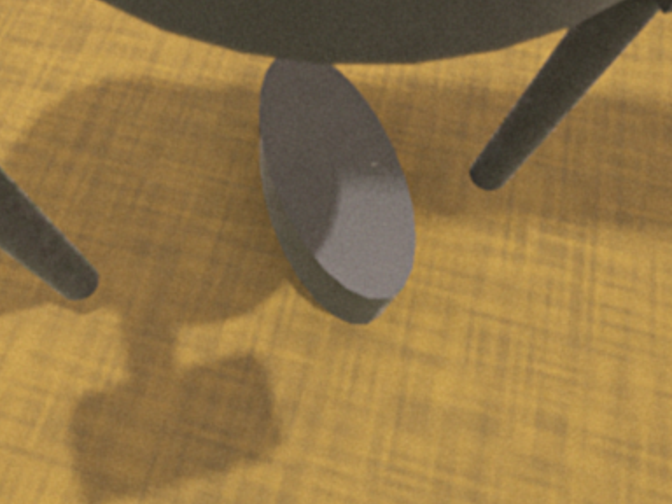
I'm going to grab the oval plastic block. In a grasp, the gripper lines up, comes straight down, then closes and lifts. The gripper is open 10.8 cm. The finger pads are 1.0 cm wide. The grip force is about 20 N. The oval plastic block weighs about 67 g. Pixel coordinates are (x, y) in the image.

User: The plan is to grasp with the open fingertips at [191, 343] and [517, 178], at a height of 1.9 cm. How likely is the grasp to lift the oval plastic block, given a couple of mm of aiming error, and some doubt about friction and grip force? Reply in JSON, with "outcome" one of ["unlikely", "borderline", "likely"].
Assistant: {"outcome": "borderline"}
